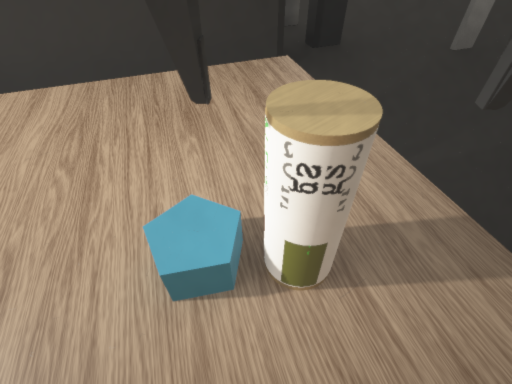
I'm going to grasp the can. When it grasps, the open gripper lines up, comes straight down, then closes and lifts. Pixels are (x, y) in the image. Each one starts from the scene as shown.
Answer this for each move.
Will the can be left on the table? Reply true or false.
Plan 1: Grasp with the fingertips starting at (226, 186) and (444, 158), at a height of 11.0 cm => true
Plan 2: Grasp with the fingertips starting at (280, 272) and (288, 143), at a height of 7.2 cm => false
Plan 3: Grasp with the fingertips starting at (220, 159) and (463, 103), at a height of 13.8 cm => true
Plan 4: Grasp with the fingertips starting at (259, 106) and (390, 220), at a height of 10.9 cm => false
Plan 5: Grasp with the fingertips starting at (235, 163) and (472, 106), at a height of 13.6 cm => true
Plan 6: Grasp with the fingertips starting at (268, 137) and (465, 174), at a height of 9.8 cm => true
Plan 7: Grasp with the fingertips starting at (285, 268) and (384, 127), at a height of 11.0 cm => true
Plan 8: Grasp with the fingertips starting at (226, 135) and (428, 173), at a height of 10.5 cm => false
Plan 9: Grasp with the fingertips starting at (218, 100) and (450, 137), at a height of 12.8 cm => false
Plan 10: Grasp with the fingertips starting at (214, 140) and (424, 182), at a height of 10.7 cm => false
